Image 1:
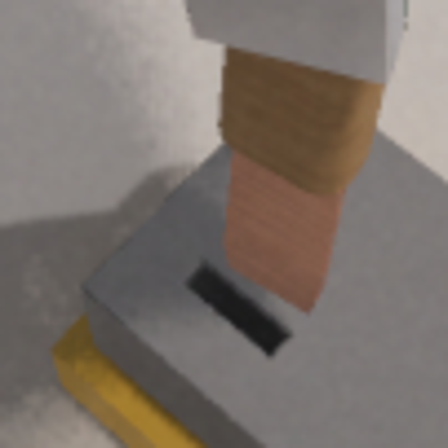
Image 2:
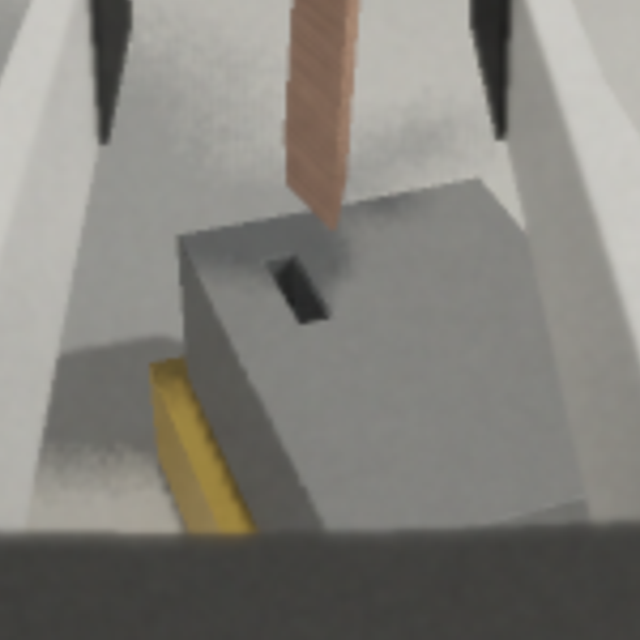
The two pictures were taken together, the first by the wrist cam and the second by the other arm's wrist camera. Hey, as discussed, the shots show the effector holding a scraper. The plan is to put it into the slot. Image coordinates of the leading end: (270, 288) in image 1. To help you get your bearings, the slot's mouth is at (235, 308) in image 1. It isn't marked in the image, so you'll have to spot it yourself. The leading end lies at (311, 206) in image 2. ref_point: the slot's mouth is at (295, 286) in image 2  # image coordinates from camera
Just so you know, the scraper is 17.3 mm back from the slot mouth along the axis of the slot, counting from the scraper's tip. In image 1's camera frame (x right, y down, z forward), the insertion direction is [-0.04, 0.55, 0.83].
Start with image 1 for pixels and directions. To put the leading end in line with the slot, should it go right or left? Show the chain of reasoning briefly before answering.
Leading end at (270, 288), slot at (235, 308)
Gap along the axis ≈ 17.3 mm
Pushed straight in, it lands at (269, 329)
Its miss has a component of 34.1 px right
Scale that way ≈ 6.64 px/mm
Offset = 34.1 / 6.64 = 5.1 mm
Final answer: Left
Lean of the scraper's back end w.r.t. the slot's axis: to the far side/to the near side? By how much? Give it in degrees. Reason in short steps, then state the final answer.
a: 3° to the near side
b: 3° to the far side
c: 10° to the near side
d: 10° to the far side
Leading end at (270, 288)
50 mm back along its center line: (298, 109)
If it were straight, that would be at (271, 130)
The difference has a component of 21.2 px to the far side
At about 7.7 px/mm, that's 21.2 / 7.7 = 2.8 mm
Its back end leans asin(2.8 / 50) = 3° that way, so its leading end points to the near side
Final answer: b
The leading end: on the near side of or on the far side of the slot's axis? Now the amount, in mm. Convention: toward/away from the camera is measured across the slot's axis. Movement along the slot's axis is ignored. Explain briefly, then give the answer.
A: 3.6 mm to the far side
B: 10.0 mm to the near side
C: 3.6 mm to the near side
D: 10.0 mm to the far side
Image 1: leading end at (270, 288), slot at (235, 308)
Image 2: leading end at (311, 206), slot at (295, 286)
Let g be the gap along the axis, d the offset away from image 1's camera, and s the offset to the right in image 1
s ≈ 5.1 mm
In image 1 it looks 2.5 mm out along the axis: 0.35 g + 0.94 d - 0.03 s = 2.5
In image 2 it looks 11.2 mm out along the axis: 0.83 g + 0.48 d - 0.28 s = 11.2
Solving: g = 17.3 mm, d = -3.6 mm
Final answer: C
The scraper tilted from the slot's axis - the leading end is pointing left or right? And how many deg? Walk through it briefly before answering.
Leading end at (270, 288)
50 mm back along its center line: (298, 109)
If it were straight, that would be at (271, 130)
The difference has a component of 27.6 px right
At about 8.66 px/mm, that's 27.6 / 8.66 = 3.2 mm
Its back end leans asin(3.2 / 50) = 4° that way, so its leading end points left
Final answer: Left, 4°
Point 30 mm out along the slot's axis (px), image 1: (231, 230)
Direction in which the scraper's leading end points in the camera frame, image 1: [-0.10, 0.60, 0.80]
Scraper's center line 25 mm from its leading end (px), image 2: (322, 43)
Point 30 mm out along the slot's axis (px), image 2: (289, 106)
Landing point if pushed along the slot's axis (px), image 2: (314, 308)
